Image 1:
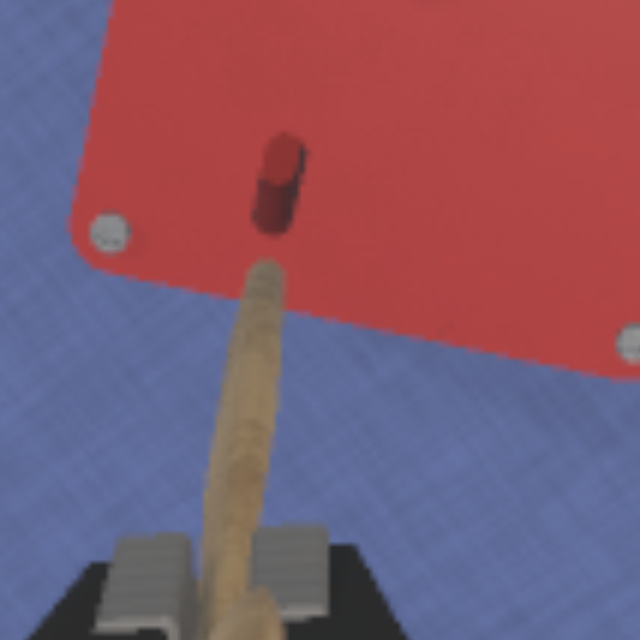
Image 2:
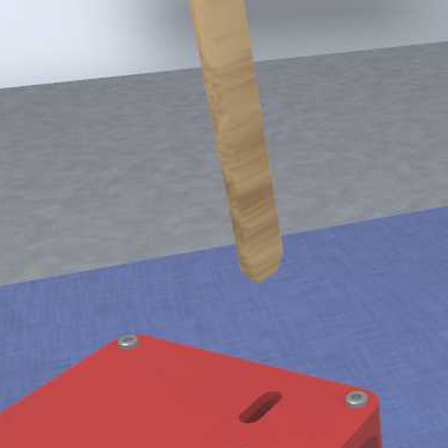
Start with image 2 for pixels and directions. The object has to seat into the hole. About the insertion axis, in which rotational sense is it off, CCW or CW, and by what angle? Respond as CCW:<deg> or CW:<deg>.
CW:3.7

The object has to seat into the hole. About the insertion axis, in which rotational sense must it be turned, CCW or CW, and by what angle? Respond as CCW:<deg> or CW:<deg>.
CCW:3.7

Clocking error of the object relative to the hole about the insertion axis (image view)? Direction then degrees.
CW 3.7 deg

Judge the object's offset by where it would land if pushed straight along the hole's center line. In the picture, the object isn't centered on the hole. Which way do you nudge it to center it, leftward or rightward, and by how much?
Leftward, 5 mm

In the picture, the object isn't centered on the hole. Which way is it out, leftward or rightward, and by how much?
Rightward, 5 mm

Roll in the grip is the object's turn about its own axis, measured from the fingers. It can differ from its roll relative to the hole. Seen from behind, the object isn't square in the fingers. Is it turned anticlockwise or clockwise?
clockwise

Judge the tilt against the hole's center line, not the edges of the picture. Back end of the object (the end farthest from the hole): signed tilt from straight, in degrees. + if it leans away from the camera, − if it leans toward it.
-1.8°

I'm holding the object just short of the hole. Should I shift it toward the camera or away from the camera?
I should shift it toward the camera.

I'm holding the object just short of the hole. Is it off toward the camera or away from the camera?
It's off away from the camera.
